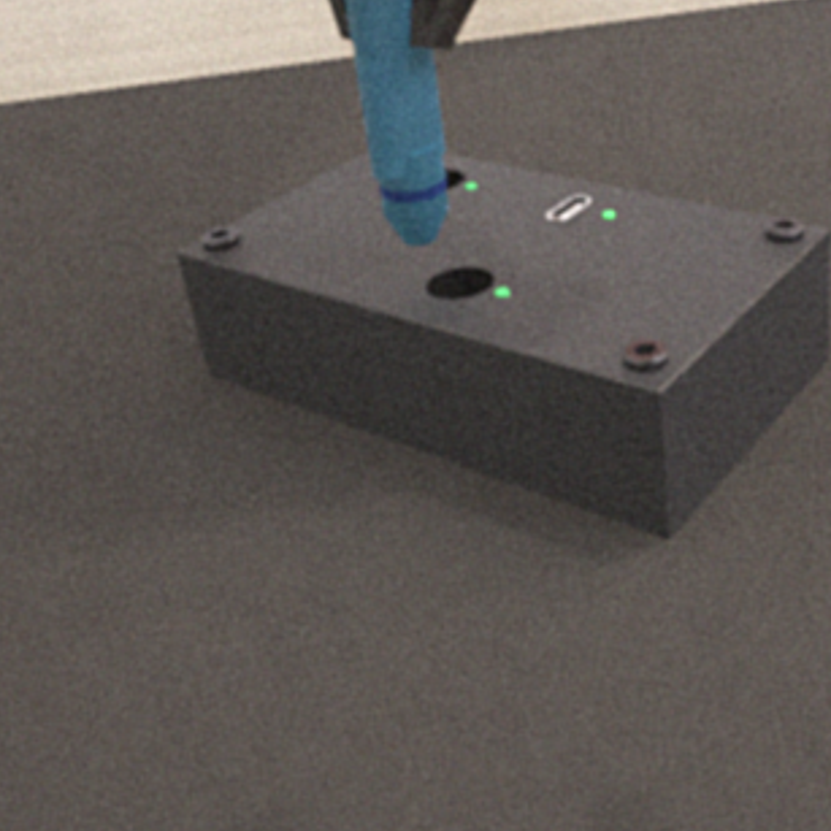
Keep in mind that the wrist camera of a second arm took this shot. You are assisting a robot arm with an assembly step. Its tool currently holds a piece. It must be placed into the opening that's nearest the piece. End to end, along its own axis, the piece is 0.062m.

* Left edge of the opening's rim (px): [425, 288]
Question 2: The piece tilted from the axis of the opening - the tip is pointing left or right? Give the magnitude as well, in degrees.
1.3° left
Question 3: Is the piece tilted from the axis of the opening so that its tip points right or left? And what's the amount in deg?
1.3° left
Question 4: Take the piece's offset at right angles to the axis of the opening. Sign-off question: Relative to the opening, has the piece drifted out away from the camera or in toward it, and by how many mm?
Out away from the camera, 6 mm
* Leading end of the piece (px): [420, 238]
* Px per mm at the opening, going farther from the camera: 3.0
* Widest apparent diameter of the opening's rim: 70 px
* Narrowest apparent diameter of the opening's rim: 32 px
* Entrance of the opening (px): [460, 282]
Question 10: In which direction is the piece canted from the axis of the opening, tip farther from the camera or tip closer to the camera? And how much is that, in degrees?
1.7° farther
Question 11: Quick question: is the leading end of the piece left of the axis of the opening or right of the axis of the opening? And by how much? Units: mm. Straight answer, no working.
5 mm left
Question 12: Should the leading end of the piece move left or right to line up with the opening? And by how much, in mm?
5 mm right
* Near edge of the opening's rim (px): [463, 299]
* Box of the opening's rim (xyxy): [425, 266, 495, 300]
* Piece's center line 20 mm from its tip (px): [403, 119]
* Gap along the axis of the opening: 6 mm
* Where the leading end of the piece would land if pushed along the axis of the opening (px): [425, 270]
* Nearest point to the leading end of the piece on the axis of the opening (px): [455, 250]
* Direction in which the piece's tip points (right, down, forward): [0.05, 0.86, 0.51]
